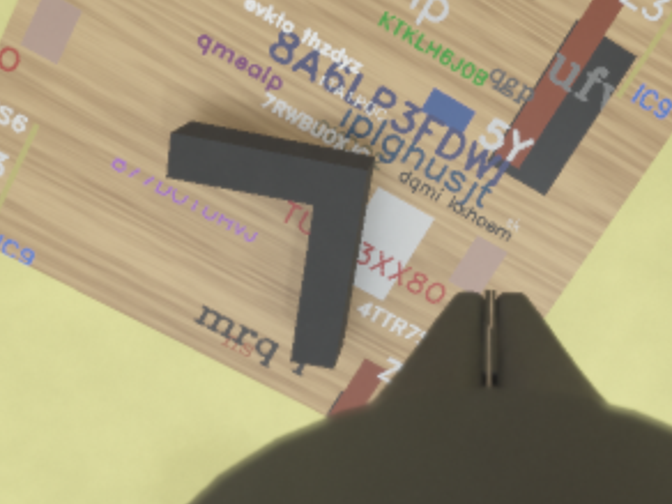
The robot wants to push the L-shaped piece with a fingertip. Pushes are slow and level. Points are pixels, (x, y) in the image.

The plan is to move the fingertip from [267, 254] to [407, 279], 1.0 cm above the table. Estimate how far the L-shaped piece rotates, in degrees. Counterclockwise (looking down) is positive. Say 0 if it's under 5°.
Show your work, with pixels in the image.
In the image, it goes mostly right.
The center of mass is at [301, 222].
The push's line passes below the center of mass.
Pushing right, below the center of mass, turns it counterclockwise.
Answer: 32
